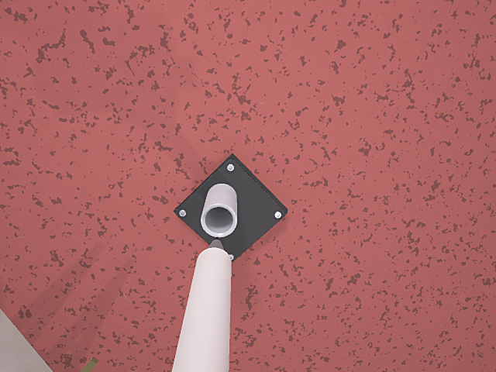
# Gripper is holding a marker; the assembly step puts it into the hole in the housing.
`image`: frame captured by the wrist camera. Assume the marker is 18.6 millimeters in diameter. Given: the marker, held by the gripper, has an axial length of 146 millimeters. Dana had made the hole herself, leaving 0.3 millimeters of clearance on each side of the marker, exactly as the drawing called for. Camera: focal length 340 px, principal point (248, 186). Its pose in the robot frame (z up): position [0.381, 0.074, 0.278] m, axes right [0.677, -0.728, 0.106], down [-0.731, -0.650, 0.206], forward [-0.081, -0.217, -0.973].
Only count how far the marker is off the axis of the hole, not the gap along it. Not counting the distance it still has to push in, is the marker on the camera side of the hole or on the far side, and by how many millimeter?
On the far side, 4.3 mm.
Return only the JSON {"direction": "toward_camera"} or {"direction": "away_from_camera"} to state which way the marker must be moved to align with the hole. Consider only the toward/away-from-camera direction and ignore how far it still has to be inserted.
{"direction": "toward_camera"}
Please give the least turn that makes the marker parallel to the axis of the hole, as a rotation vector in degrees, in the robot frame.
[0, 0, 0]
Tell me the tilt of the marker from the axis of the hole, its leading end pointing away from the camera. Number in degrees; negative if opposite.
0.0
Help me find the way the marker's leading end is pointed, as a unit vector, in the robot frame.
[0.10, -0.01, -1.00]
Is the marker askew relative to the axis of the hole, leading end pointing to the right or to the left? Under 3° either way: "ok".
ok
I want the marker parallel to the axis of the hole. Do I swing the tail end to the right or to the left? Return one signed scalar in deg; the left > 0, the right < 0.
0.0
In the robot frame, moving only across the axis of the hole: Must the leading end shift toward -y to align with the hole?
no
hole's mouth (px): (219, 220)
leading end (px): (217, 238)
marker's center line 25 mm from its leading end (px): (214, 256)
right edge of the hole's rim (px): (233, 222)
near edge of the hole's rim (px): (220, 207)
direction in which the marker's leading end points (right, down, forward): [-0.03, -0.27, 0.96]
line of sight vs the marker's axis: 24.8°
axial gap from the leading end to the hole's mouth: 17.9 mm
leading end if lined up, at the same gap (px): (217, 231)
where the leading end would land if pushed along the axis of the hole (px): (218, 226)
